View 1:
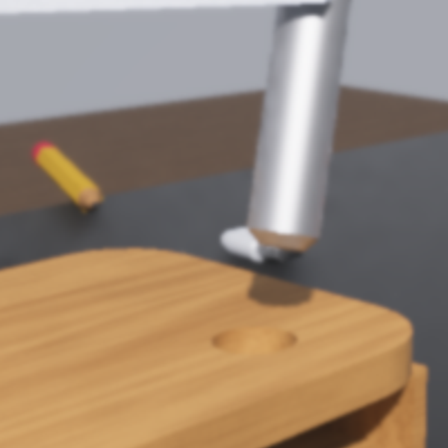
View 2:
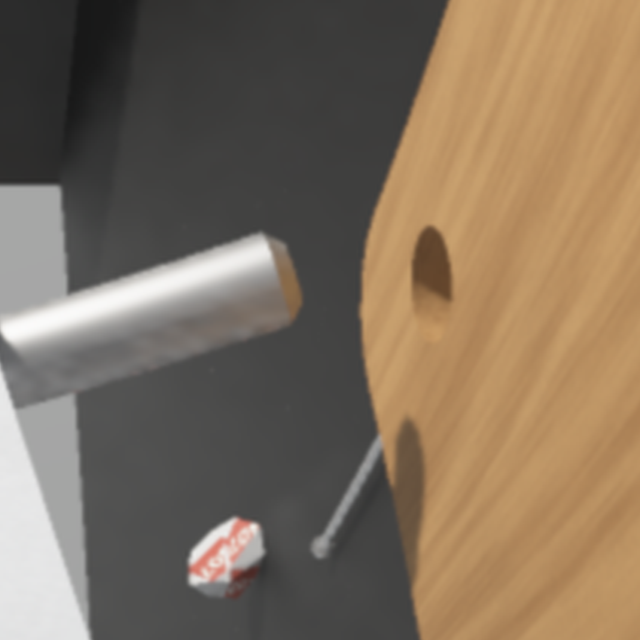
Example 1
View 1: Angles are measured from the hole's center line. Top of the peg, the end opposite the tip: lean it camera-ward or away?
Camera-ward

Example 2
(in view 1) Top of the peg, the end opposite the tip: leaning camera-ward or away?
Away

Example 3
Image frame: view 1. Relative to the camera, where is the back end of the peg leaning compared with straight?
Away from the camera

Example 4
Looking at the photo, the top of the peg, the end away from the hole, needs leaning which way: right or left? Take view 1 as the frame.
left

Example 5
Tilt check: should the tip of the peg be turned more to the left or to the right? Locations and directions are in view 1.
right

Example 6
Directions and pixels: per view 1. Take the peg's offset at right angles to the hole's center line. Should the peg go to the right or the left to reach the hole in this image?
The left

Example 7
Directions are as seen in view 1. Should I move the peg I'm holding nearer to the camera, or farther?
I should move it farther.
